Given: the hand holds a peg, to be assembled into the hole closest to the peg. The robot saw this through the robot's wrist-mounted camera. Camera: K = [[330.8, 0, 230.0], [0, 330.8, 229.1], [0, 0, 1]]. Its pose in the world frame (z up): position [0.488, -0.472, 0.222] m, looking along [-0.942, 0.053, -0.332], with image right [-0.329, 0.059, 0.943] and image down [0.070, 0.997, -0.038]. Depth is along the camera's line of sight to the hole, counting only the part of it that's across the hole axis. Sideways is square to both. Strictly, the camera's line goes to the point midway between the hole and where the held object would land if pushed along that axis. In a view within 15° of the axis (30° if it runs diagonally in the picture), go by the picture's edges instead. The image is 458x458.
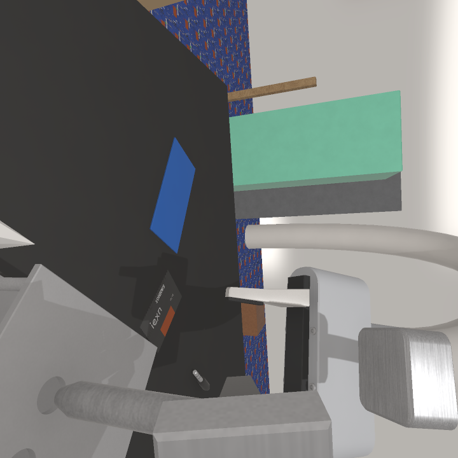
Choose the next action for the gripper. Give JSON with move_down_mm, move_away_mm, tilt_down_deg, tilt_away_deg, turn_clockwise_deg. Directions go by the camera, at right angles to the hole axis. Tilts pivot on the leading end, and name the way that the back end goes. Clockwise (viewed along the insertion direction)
{"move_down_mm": 0.0, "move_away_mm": 0.0, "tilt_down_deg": 0, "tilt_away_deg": 0, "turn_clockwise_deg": 0}
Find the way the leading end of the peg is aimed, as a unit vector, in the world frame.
[0.00, 0.00, -1.00]
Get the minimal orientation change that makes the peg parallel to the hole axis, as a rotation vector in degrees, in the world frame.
[0, 0, 0]
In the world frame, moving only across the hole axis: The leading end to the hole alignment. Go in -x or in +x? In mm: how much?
0.0 mm
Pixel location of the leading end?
(61, 396)
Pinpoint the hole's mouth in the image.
(52, 395)
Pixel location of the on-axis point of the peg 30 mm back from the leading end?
(132, 408)
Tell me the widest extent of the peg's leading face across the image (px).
22 px
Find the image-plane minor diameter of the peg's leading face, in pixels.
13 px
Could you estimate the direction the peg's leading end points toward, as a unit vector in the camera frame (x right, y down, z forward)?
[-0.94, 0.03, 0.33]
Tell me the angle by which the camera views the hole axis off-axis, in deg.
46°
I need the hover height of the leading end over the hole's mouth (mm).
4.5 mm
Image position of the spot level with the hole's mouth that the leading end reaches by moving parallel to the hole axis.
(52, 394)
